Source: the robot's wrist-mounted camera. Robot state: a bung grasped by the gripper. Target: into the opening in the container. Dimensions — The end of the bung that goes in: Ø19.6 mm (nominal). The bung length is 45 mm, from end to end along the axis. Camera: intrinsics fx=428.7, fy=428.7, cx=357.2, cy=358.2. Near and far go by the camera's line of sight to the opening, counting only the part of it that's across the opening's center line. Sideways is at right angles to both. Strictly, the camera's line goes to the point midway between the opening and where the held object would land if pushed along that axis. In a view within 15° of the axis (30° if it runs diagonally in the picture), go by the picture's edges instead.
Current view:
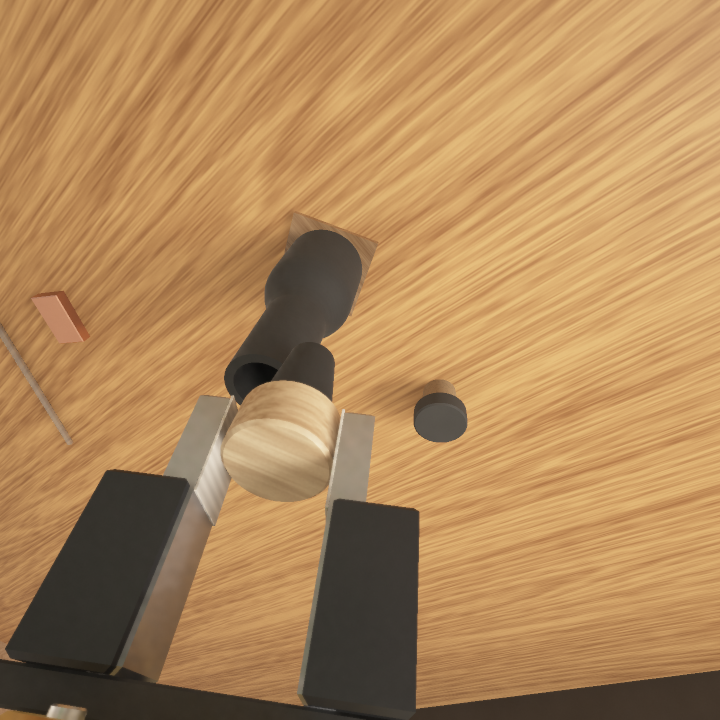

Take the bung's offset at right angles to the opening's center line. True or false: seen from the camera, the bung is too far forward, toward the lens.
True

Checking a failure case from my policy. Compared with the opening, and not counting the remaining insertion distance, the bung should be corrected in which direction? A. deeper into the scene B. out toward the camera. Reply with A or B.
A

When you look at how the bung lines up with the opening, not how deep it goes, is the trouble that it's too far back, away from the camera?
No

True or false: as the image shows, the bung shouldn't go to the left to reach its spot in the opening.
False

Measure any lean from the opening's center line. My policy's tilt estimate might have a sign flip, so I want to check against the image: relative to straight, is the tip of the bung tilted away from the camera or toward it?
The tip is tilted away from the camera.

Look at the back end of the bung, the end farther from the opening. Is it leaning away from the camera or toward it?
Toward it

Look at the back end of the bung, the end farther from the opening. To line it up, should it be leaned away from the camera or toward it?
Away
